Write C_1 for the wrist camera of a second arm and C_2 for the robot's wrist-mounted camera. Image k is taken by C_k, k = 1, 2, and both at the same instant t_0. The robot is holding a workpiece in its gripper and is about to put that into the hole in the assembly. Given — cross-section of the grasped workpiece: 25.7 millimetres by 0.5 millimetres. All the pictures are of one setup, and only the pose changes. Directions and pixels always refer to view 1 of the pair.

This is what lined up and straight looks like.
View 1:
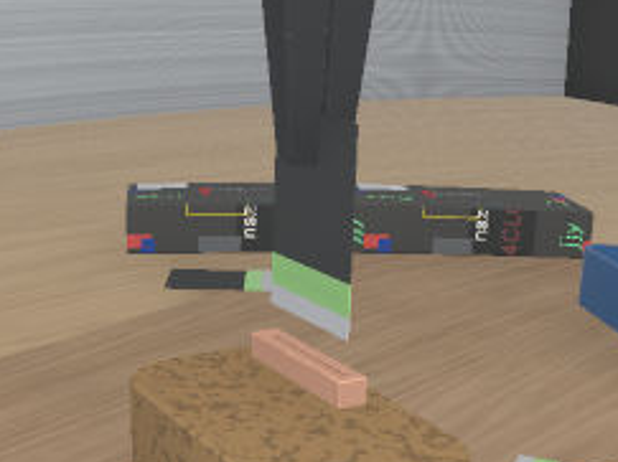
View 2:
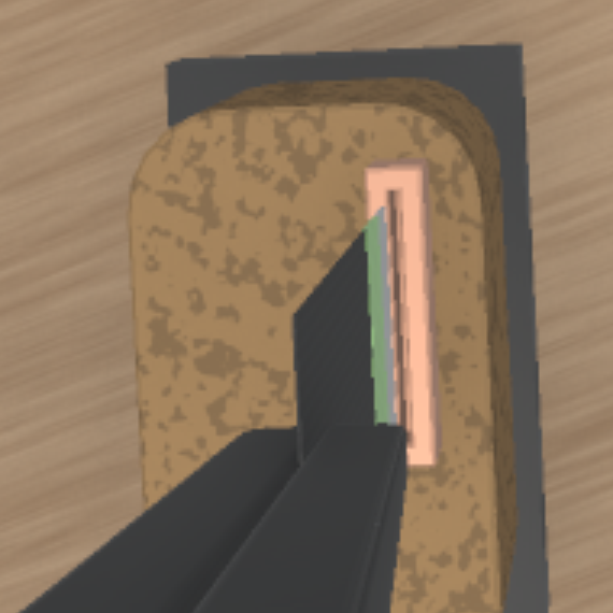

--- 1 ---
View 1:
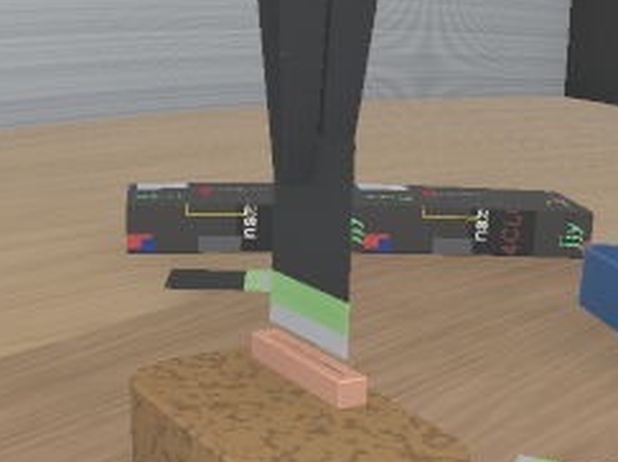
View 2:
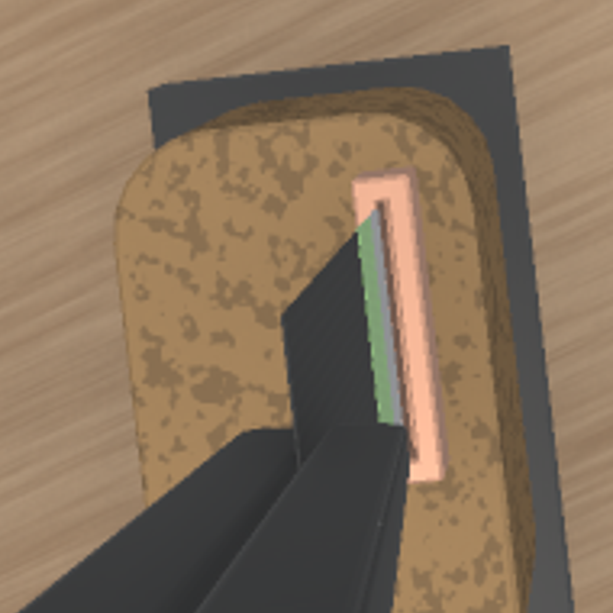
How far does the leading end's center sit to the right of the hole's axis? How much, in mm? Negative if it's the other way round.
-0.2
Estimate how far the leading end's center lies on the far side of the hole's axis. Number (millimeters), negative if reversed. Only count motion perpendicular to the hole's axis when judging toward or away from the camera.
0.0
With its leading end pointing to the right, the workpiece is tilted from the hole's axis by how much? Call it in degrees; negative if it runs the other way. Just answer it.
0
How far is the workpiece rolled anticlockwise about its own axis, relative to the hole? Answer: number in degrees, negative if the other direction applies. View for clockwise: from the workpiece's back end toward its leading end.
0
